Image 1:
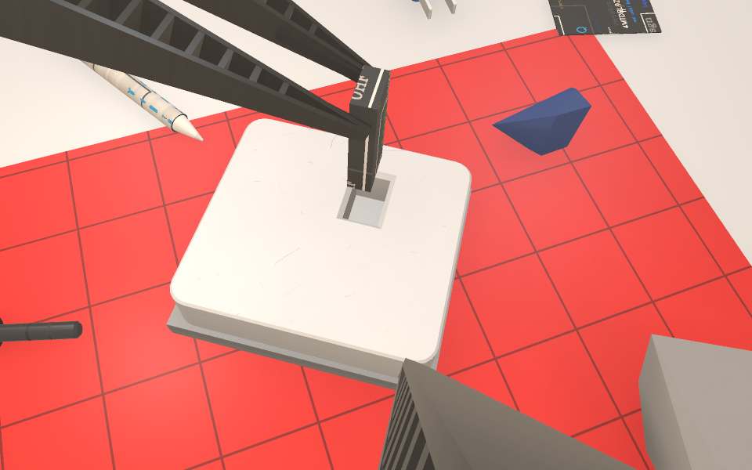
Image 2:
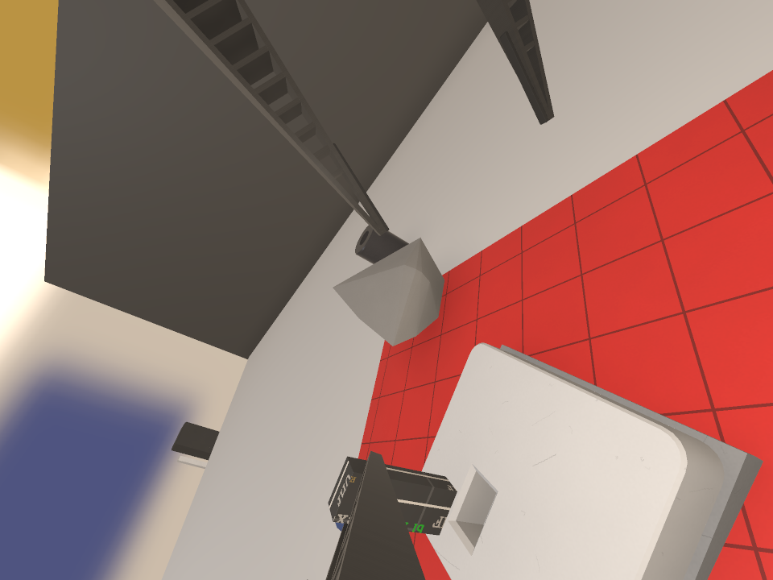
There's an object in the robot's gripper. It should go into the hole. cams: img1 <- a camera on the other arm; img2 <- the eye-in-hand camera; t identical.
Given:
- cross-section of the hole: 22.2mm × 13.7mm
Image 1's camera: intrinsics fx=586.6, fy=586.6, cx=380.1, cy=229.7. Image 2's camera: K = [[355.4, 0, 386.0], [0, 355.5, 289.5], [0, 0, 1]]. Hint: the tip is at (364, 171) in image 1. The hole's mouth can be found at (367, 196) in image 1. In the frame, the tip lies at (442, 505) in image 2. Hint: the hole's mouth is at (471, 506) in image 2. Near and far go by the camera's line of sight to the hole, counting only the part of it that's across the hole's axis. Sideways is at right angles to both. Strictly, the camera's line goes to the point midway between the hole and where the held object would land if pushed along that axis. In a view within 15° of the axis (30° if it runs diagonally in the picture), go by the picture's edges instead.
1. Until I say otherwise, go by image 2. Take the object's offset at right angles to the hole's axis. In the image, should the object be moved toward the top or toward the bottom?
Top

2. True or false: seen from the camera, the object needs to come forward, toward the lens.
False

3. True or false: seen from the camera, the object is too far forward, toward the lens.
True

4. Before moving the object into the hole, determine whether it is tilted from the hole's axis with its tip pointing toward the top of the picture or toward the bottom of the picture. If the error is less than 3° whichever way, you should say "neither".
neither
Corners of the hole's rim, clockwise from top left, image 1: (357, 170), (390, 178), (377, 223), (342, 215)
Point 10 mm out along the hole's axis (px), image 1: (368, 180)
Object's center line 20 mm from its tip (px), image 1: (367, 134)
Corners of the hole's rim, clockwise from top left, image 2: (472, 470), (493, 492), (470, 547), (452, 520)
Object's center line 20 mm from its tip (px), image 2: (397, 497)
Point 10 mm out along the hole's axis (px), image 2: (451, 503)
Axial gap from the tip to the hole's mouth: 15.0 mm
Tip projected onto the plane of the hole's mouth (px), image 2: (474, 510)
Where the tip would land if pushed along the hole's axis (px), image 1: (363, 195)
